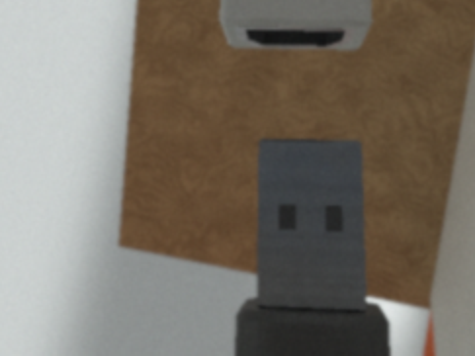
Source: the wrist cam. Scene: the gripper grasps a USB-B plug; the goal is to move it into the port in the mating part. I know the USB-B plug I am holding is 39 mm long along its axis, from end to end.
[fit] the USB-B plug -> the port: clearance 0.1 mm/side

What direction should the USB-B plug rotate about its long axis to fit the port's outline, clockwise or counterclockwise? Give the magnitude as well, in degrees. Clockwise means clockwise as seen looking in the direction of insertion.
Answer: 2° clockwise

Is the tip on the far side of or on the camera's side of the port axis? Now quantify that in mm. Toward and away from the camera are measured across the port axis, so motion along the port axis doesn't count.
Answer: 0.4 mm to the camera's side

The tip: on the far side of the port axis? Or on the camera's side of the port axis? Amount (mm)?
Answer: 0.4 mm to the camera's side

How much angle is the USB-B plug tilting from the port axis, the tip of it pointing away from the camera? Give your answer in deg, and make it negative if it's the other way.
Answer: 0

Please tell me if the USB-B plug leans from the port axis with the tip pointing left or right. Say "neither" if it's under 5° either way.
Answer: neither

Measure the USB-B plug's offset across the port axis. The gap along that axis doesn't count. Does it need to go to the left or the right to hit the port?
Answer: left
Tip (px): (310, 142)
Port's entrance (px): (294, 37)
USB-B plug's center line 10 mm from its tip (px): (311, 276)
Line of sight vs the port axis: 79°
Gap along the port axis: 8.7 mm
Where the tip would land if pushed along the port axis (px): (309, 37)
